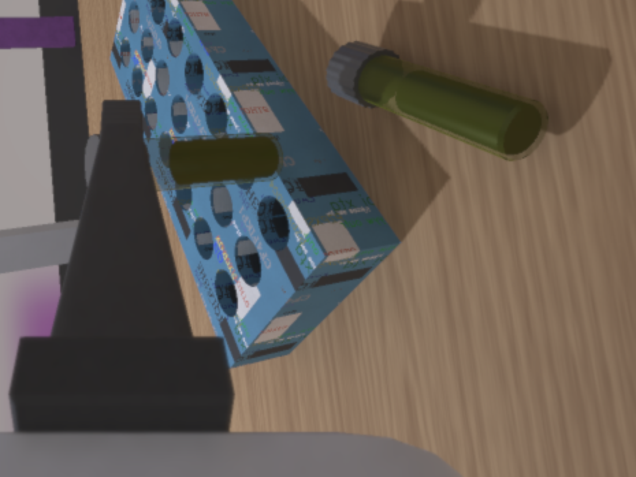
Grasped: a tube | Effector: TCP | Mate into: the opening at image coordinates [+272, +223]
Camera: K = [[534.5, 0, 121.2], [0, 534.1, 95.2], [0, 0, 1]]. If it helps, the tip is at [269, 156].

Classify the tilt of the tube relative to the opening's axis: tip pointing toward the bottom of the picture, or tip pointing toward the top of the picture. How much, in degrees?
1.3° down
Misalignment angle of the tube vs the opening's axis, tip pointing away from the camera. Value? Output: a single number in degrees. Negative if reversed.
3.9
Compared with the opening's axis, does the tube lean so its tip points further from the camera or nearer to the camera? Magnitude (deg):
3.9° further
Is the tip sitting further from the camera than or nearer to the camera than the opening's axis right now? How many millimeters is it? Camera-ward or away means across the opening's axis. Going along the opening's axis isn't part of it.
22 mm nearer
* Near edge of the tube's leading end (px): [282, 153]
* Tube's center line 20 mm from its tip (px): [215, 160]
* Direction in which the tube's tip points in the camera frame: [0.93, -0.02, 0.37]
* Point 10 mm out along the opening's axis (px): [248, 226]
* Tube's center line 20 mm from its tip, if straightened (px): [213, 162]
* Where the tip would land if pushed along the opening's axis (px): [298, 153]
